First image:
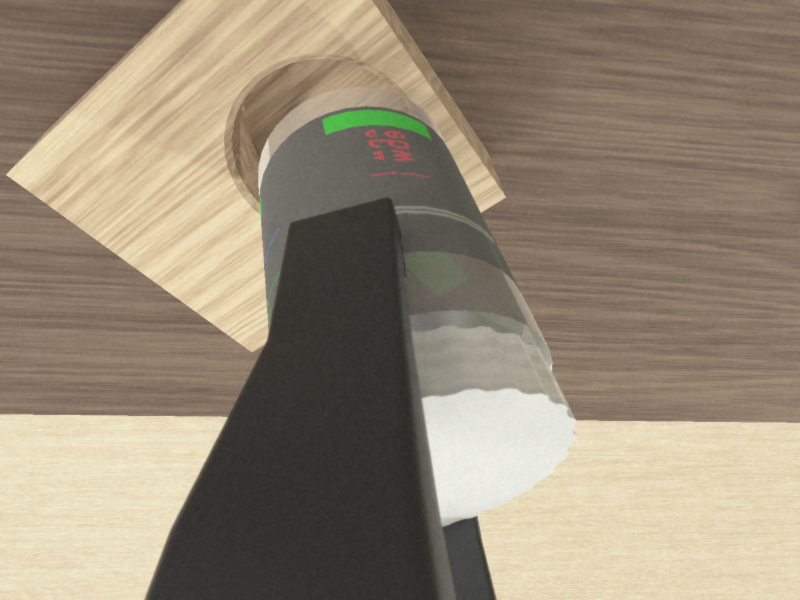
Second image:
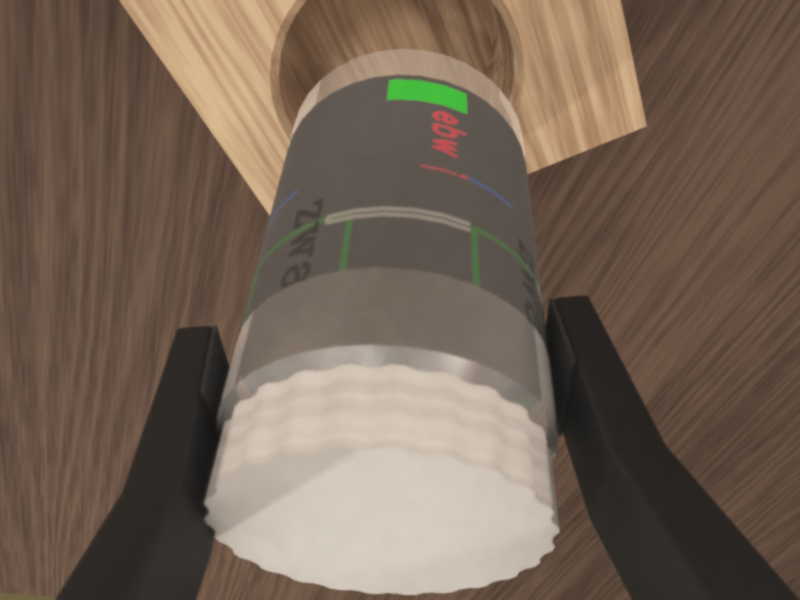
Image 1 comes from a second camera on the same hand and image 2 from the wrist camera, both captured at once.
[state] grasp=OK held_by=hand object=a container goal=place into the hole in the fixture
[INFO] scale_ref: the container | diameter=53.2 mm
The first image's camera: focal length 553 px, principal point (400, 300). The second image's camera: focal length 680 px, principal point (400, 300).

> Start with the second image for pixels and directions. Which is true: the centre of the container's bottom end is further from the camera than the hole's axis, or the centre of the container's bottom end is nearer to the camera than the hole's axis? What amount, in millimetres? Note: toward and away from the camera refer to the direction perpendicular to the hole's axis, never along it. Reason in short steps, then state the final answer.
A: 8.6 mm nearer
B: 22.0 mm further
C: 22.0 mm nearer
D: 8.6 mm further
The second image: leading end at (407, 151), hole at (398, 87)
The first image: leading end at (354, 174), hole at (327, 157)
Let g be the gap along the axis, d the offset away from the second image's camera, and s the offset to the right in the second image
s ≈ -0.3 mm
In the second image it looks 14.4 mm out along the axis: 0.42 g + 0.91 d = 14.4
In the first image it looks 3.8 mm out along the axis: 0.46 g - 0.42 d - 0.78 s = 3.8
Solving: g = 15.6 mm, d = 8.6 mm
So: D
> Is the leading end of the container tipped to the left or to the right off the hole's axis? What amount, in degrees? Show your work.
Leading end at (407, 151)
50 mm back along its center line: (396, 313)
If it were straight, that would be at (429, 290)
The difference has a component of 37.5 px to the left
At about 5.49 px/mm, that's 37.5 / 5.49 = 6.8 mm
Its tail end leans asin(6.8 / 50) = 8° that way, so its leading end points to the right
So: Right, 8 degrees
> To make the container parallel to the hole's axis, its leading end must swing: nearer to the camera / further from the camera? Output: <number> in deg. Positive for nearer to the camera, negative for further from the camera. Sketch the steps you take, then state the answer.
Leading end at (407, 151)
50 mm back along its center line: (396, 313)
If it were straight, that would be at (429, 290)
The difference has a component of 20.2 px further from the camera
At about 4.08 px/mm, that's 20.2 / 4.08 = 5.0 mm
Its tail end leans asin(5.0 / 50) = 6° that way, so its leading end points nearer to the camera
So: -6
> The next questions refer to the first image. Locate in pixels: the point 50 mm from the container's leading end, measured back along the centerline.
(389, 300)
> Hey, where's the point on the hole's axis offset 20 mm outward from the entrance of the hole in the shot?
(325, 191)
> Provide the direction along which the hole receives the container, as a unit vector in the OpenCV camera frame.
[-0.07, -0.66, 0.75]
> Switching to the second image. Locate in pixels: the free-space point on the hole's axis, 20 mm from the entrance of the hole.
(404, 126)
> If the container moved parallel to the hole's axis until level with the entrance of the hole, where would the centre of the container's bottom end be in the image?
(402, 120)
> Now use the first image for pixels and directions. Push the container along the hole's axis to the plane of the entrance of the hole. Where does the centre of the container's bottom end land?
(353, 148)
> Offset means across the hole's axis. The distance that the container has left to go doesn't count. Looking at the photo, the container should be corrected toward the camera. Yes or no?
No
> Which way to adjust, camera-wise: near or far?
Far.
